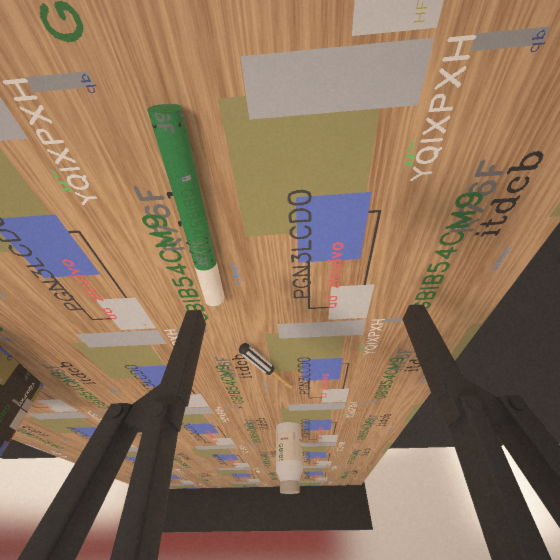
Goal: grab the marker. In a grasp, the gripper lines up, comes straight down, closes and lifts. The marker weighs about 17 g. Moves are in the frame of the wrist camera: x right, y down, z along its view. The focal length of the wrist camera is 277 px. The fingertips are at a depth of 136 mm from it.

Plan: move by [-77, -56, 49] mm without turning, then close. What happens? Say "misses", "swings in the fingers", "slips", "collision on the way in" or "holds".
holds

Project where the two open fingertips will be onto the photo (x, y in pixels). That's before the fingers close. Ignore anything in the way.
[108, 224] and [255, 219]

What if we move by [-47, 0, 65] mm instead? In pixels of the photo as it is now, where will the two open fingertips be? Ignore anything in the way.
[163, 305] and [299, 301]

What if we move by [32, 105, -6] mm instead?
[268, 540] and [480, 538]

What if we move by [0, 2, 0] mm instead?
[203, 321] and [405, 316]

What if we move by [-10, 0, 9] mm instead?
[190, 314] and [378, 309]

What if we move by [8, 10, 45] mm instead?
[234, 323] and [386, 319]

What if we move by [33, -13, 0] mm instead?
[269, 290] and [472, 285]
